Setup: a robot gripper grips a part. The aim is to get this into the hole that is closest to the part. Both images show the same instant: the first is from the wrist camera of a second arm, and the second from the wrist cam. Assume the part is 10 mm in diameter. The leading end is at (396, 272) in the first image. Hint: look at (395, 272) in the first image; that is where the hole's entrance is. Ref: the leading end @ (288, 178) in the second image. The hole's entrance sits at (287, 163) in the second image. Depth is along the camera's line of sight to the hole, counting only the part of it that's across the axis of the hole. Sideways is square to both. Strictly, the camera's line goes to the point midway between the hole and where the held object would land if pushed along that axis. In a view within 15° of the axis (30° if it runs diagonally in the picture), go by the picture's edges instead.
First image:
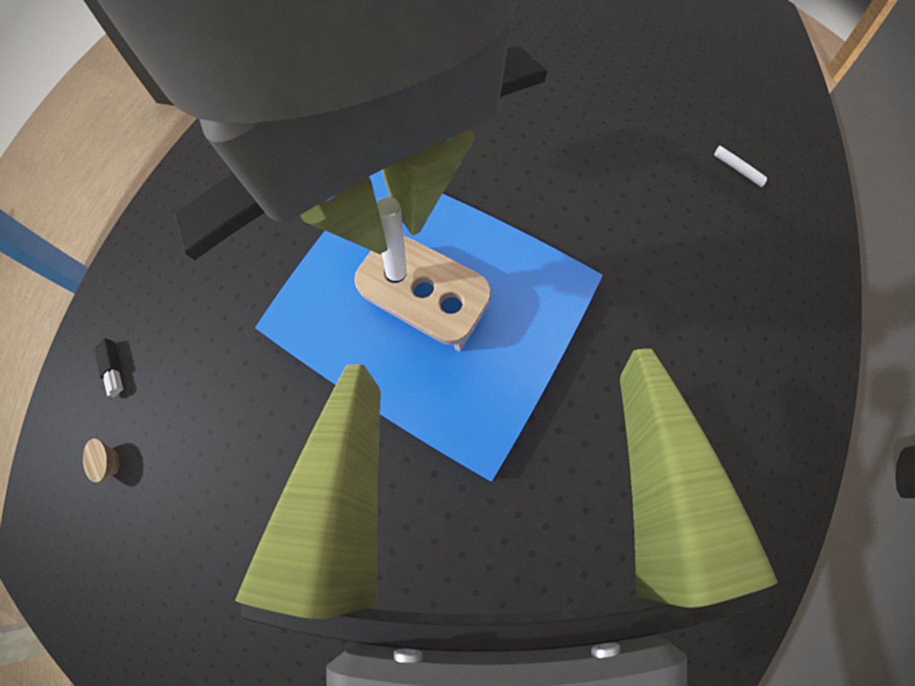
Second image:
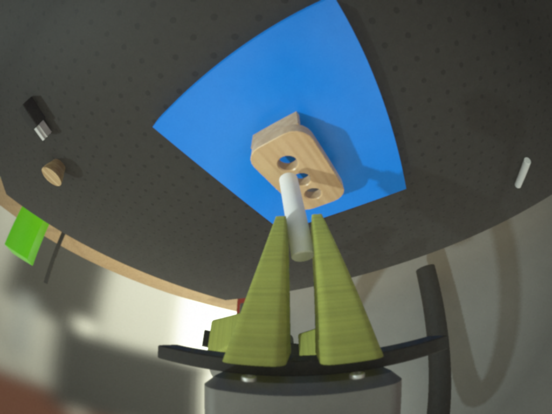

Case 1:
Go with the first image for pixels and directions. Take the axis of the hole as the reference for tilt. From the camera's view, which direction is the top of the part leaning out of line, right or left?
Right
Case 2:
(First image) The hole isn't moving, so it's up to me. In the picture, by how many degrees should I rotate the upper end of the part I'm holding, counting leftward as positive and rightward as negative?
6°
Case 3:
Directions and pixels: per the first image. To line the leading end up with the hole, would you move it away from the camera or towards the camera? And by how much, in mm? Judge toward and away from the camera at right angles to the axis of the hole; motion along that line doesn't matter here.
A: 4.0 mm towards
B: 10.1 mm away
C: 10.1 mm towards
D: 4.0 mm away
D
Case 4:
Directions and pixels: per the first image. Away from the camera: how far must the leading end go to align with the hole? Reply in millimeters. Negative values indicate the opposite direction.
4.0
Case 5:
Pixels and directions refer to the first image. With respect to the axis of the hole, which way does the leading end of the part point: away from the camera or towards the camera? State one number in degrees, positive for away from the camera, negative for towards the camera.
-4
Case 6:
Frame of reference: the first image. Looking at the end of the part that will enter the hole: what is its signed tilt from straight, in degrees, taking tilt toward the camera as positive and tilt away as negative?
4°
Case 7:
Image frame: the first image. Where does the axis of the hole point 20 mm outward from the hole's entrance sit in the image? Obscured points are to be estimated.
(388, 252)
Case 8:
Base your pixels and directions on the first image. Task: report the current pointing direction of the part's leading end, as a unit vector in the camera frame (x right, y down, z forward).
[-0.06, 0.37, 0.93]
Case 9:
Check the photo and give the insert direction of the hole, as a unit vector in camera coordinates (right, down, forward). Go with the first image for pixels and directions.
[0.03, 0.27, 0.96]
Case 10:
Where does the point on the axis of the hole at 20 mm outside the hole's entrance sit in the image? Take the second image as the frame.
(288, 191)
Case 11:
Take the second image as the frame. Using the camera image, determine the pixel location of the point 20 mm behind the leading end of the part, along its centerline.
(293, 207)
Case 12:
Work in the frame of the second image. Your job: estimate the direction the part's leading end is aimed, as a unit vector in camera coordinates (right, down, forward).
[-0.10, -0.77, 0.63]
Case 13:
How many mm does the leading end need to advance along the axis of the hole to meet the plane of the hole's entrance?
7.6 mm
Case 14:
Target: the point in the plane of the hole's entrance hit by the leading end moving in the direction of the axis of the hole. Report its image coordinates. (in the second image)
(287, 169)
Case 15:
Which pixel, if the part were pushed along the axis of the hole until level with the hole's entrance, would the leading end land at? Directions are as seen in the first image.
(399, 278)
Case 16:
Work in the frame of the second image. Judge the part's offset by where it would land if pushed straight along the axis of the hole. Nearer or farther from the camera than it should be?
farther
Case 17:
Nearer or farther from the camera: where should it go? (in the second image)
nearer
